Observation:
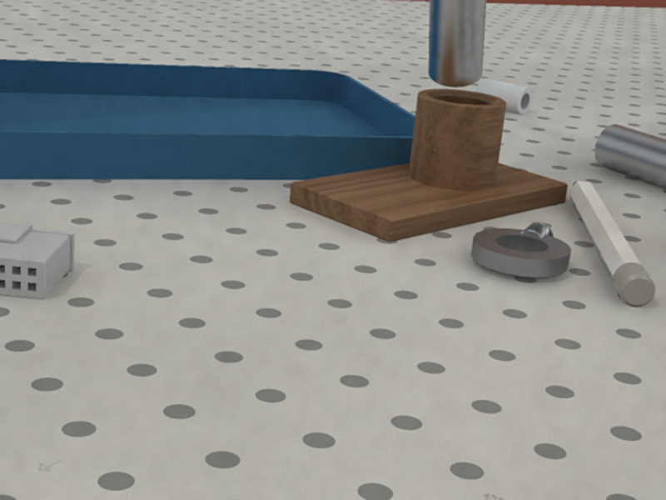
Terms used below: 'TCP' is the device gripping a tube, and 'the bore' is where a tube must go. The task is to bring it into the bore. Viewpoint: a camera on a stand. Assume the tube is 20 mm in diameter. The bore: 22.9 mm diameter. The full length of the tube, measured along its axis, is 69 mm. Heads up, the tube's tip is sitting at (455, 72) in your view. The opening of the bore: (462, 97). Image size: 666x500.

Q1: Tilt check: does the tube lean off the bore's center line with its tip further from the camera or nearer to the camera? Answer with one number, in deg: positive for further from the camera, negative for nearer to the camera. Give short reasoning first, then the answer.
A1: If it were straight, the tube would be seen about 81° from end-on
It's seen about 57° from end-on
Its upper end leans 81 - 57 = 24° nearer to the camera, so its tip points further from the camera
Answer: 24
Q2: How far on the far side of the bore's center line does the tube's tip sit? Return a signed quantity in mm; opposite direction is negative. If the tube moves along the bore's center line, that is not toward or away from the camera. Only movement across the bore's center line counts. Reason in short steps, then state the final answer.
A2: Tip at (455, 72), bore at (462, 97)
Gap along the axis ≈ 9.3 mm
Pushed straight in, it lands at (452, 96)
Its miss has a component of 0.5 px nearer to the camera
Scale that way ≈ 0.47 px/mm
Offset = 0.5 / 0.47 = 1.1 mm
Answer: -1.1
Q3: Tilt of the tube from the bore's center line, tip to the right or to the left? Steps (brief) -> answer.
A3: Tip at (455, 72)
20 mm back along its center line: (456, 24)
If it were straight, that would be at (462, 17)
The difference has a component of 4.0 px to the left
At about 2.77 px/mm, that's 4.0 / 2.77 = 1.4 mm
Its upper end leans asin(1.4 / 20) = 4° that way, so its tip points to the right
Answer: right
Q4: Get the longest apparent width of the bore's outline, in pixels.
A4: 61 px
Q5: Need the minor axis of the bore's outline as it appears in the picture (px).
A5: 11 px
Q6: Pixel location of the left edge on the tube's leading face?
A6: (428, 70)
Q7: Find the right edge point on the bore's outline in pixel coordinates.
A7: (492, 100)
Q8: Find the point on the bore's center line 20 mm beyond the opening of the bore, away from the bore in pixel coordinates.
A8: (468, 43)
